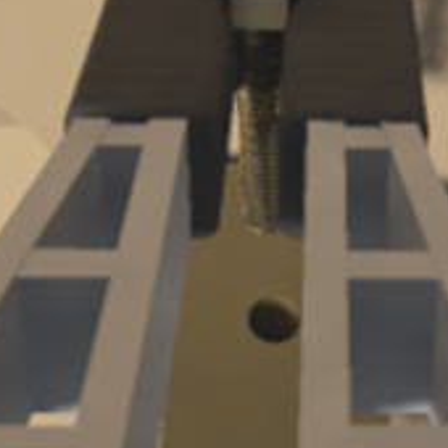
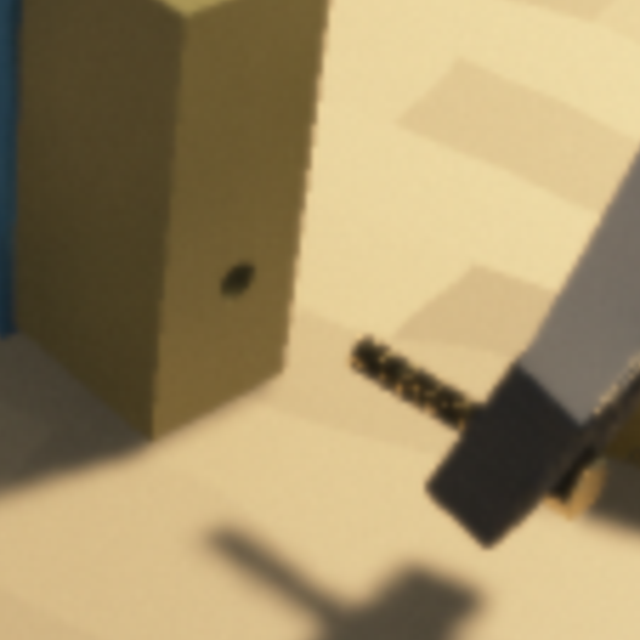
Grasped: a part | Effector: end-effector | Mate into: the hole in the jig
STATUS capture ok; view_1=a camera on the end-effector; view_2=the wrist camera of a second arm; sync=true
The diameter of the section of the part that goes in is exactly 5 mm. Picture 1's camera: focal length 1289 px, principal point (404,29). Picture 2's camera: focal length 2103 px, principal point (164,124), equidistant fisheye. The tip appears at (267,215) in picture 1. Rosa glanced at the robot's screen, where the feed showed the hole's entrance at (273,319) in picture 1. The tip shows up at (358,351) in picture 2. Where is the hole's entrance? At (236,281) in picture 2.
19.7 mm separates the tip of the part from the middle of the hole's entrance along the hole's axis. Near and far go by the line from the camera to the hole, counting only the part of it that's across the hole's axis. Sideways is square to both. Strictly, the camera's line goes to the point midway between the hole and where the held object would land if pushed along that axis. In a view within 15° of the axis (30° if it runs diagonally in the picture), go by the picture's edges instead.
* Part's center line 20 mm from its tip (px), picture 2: (487,428)
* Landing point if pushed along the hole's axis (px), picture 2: (253,272)
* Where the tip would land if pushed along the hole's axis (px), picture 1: (247,320)
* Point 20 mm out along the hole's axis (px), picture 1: (296,214)
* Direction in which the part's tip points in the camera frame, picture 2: [-0.73, -0.42, 0.53]
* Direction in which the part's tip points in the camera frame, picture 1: [-0.06, 0.69, 0.72]
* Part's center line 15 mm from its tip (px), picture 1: (265,119)
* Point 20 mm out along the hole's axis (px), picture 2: (343,363)
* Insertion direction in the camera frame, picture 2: [-0.64, -0.46, 0.61]
